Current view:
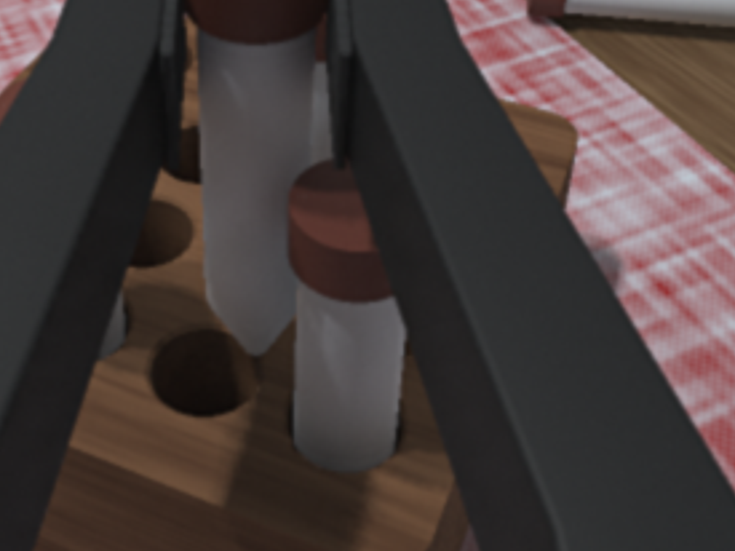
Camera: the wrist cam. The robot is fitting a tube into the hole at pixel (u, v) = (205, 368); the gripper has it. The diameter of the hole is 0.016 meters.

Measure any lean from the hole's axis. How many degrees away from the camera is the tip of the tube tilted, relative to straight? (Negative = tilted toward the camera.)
4°
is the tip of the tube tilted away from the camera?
yes
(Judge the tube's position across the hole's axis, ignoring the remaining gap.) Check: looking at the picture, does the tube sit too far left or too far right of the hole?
Too far right
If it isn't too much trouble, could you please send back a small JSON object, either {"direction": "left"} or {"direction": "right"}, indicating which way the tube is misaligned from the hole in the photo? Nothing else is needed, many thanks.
{"direction": "right"}
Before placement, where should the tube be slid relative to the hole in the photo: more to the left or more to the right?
It should be slid more to the left.
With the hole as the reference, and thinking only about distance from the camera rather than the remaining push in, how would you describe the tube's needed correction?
Closer to the camera
